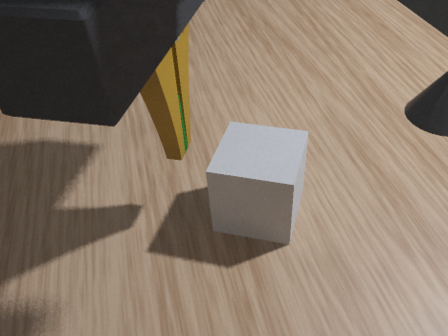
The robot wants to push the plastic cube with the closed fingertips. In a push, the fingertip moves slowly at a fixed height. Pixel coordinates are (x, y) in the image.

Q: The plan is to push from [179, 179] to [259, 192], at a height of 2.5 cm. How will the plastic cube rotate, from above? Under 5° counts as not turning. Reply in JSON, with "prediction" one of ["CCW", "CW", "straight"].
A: {"prediction": "CCW"}
